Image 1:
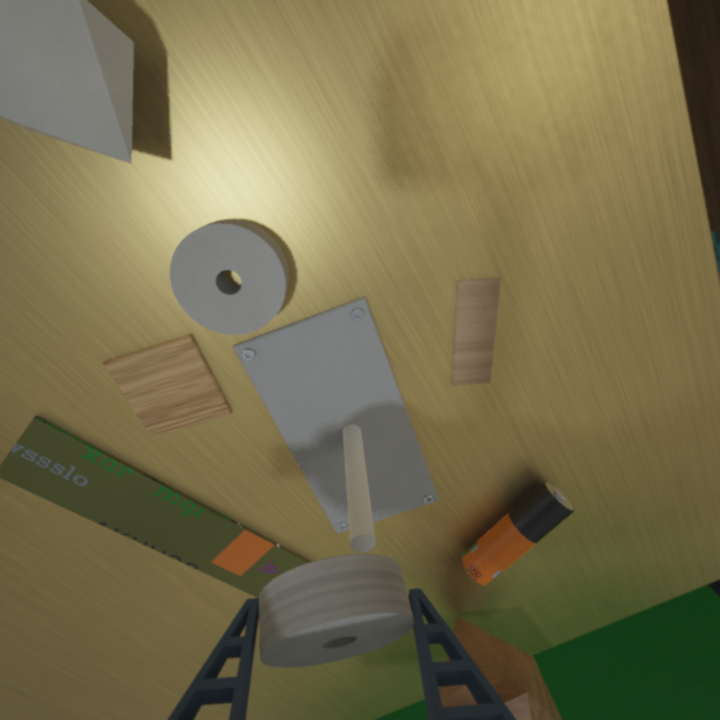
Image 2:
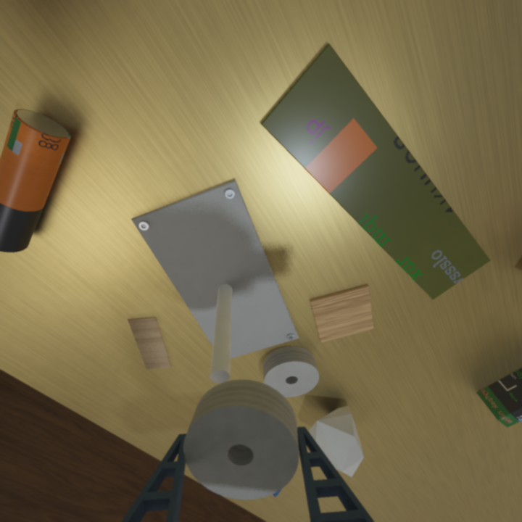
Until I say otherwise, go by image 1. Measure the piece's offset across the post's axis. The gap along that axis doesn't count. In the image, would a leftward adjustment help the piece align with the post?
No
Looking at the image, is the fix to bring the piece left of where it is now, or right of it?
The fix is to bring it right.
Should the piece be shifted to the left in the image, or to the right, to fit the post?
It should be shifted to the right.
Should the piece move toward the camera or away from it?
away
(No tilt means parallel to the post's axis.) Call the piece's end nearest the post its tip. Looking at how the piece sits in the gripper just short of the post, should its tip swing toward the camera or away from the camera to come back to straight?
Its tip should swing 17.2° away from the camera.
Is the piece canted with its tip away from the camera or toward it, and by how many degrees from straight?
Tip toward the camera, 17.2°
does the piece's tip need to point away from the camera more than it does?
yes
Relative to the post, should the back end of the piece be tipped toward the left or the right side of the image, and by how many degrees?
Toward the left side, 6.9 degrees
